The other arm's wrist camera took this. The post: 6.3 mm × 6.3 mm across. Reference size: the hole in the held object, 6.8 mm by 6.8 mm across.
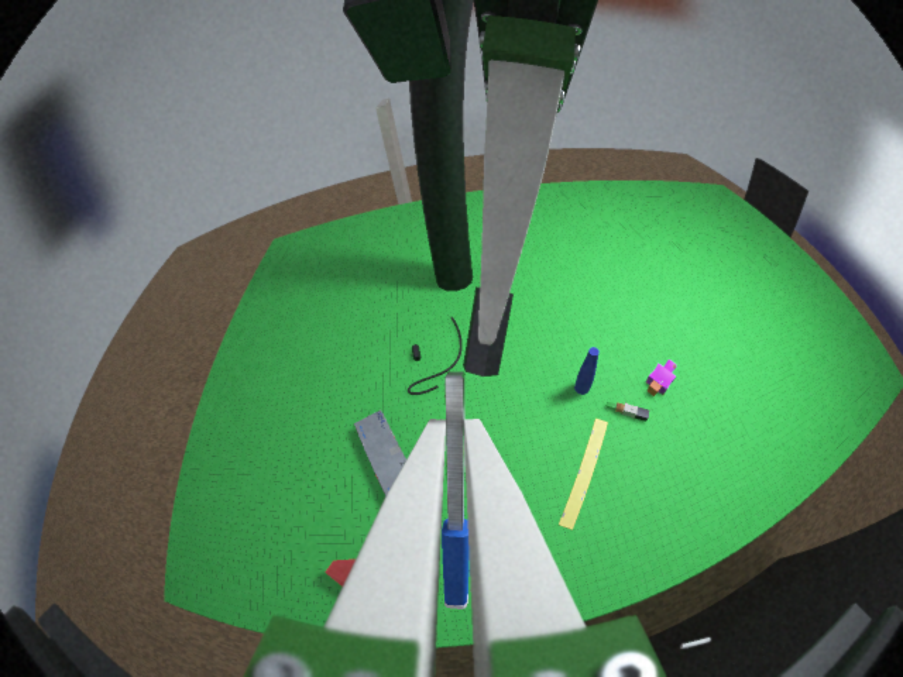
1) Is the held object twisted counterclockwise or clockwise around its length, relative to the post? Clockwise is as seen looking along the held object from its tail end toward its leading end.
clockwise
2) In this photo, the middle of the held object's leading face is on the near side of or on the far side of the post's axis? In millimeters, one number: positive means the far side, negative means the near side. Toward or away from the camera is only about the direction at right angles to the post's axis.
-0.1
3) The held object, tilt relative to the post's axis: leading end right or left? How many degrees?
9 degrees left
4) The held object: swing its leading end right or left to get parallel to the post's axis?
right
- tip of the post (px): (455, 373)
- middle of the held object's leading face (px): (480, 370)
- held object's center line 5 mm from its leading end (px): (482, 357)
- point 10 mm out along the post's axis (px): (455, 345)
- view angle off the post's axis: 73 degrees
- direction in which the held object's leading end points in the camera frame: [-0.15, 0.96, 0.23]
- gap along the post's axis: 1.1 mm
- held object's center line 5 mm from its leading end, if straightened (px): (480, 356)
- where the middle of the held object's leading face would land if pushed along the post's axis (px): (480, 373)
